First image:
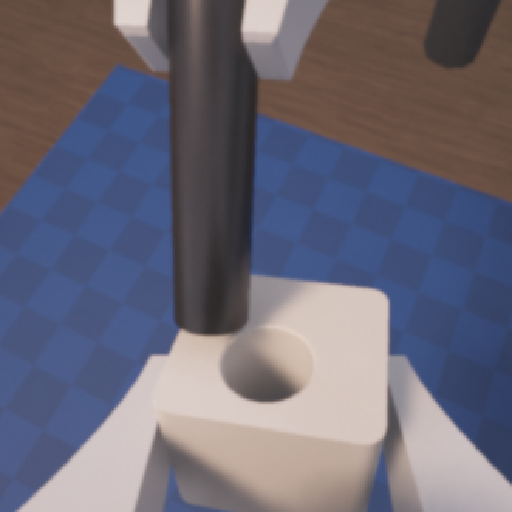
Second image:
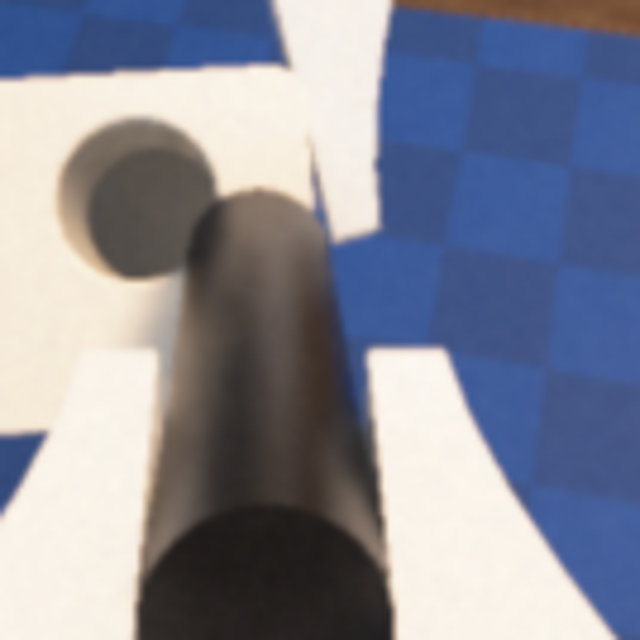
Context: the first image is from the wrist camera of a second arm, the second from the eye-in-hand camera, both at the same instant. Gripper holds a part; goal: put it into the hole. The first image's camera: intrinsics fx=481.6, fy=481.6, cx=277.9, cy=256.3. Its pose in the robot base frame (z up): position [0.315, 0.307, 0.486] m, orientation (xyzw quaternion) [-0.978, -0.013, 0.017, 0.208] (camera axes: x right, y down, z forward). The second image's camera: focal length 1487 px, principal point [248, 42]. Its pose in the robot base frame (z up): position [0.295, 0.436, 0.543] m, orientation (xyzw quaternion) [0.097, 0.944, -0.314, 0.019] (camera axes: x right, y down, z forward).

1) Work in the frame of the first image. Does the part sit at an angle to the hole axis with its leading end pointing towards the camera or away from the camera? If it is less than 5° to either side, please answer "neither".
towards
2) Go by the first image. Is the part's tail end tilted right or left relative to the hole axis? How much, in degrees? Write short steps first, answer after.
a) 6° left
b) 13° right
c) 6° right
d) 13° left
Leading end at [211, 317]
50 mm back along its center line: [213, 109]
If it were straight, that would be at [185, 129]
The difference has a component of 27.8 px right
At about 5.06 px/mm, that's 27.8 / 5.06 = 5.5 mm
Its tail end leans asin(5.5 / 50) = 6° that way, so its leading end points left
So: c
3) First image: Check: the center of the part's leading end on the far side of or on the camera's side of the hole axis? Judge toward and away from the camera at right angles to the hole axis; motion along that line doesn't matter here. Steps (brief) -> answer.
Leading end at [211, 317], hole at [267, 361]
Gap along the axis ≈ 3.2 mm
Pushed straight in, it lands at [212, 326]
Its miss has a component of 41.1 px away from the camera
Scale that way ≈ 3.13 px/mm
Offset = 41.1 / 3.13 = 13.1 mm
So: far side
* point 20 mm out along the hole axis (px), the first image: [265, 300]
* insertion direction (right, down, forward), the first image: [0.01, 0.77, 0.63]
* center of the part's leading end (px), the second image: [258, 256]
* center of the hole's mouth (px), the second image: [135, 199]
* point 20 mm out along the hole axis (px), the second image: [121, 187]
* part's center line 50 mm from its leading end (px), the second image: [261, 405]
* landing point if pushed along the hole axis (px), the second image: [258, 257]
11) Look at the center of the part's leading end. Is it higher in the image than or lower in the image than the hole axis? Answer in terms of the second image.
lower
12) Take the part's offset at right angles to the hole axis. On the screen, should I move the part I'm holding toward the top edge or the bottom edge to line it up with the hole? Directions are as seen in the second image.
top
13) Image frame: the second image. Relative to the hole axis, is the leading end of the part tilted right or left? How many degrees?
0°
